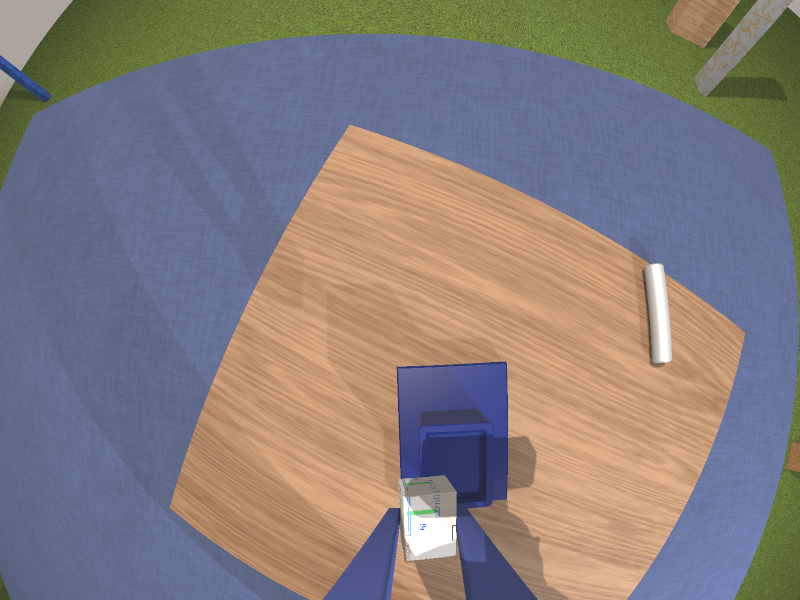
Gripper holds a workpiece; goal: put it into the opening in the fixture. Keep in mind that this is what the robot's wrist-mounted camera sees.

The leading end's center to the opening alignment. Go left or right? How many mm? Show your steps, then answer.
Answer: Leading end at (422, 507), opening at (456, 468)
Gap along the axis ≈ 24.5 mm
Pushed straight in, it lands at (422, 487)
Its miss has a component of 36.7 px left
Scale that way ≈ 2.02 px/mm
Offset = 36.7 / 2.02 = 18.2 mm
=> 18.2 mm right
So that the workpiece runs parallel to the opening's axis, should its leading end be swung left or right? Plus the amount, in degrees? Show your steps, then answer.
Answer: Leading end at (422, 507)
20 mm back along its center line: (430, 527)
If it were straight, that would be at (422, 528)
The difference has a component of 8.2 px right
At about 2.63 px/mm, that's 8.2 / 2.63 = 3.1 mm
Its rear end leans asin(3.1 / 20) = 9° that way, so its leading end points left
=> 9° right
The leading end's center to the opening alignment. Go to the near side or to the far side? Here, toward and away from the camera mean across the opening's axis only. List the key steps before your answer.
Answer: Leading end at (422, 507), opening at (456, 468)
Gap along the axis ≈ 24.5 mm
Pushed straight in, it lands at (422, 487)
Its miss has a component of 13.9 px to the far side
Scale that way ≈ 1.81 px/mm
Offset = 13.9 / 1.81 = 7.7 mm
=> near side
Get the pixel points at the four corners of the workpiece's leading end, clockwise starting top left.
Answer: (398, 478), (444, 475), (445, 533), (400, 537)
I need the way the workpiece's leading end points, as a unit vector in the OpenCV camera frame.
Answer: [-0.09, 0.15, 0.98]
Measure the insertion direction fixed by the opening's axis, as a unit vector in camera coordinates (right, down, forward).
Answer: [0.07, 0.14, 0.99]
